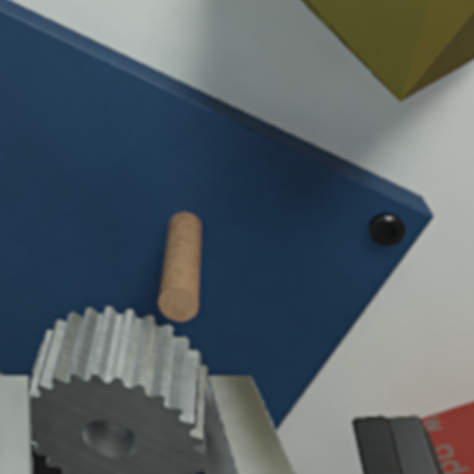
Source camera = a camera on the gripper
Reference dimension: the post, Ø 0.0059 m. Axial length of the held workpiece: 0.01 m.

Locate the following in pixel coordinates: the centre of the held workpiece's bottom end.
[122, 369]
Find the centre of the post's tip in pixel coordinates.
[178, 304]
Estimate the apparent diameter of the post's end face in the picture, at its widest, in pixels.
40
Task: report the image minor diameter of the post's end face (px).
33
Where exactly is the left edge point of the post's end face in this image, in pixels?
[158, 300]
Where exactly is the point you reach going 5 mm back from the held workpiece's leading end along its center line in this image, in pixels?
[116, 403]
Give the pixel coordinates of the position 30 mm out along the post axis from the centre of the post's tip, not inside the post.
[165, 451]
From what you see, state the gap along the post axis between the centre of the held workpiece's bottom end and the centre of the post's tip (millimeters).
21
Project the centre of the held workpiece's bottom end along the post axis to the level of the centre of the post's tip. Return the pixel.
[139, 279]
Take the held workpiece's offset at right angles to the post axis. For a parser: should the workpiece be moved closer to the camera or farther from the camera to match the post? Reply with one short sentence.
It should be moved farther from the camera.
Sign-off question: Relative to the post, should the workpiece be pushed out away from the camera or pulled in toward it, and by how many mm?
Out away from the camera, 3 mm
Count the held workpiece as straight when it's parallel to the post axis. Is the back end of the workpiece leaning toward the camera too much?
No
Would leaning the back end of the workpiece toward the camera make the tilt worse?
No
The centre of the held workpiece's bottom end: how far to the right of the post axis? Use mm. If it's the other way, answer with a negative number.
-6
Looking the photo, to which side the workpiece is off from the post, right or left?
Left
